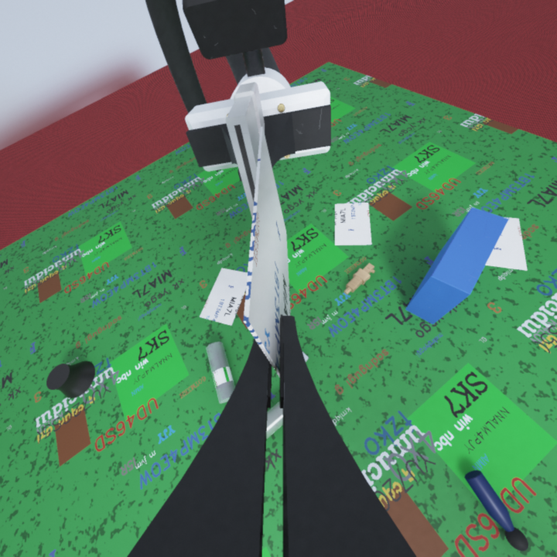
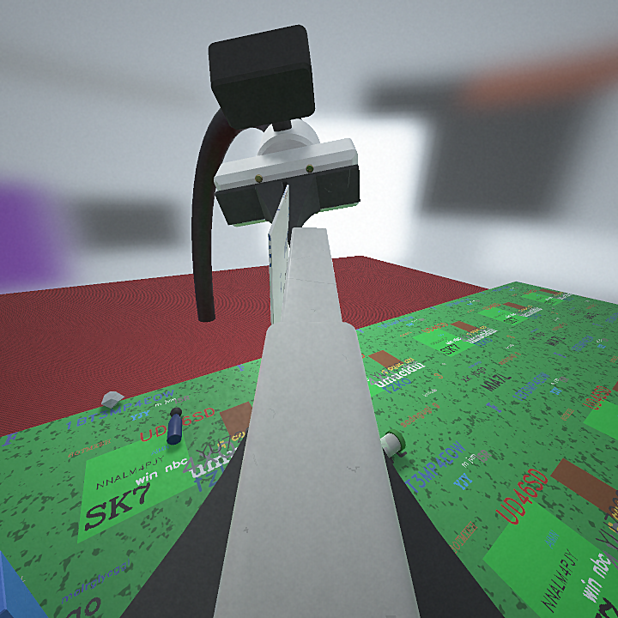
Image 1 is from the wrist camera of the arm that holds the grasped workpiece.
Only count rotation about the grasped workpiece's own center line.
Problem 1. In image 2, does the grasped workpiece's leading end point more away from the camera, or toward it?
Toward
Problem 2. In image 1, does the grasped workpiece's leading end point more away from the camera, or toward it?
Away
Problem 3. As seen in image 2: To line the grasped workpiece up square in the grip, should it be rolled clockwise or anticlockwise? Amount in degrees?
Anticlockwise, 13°
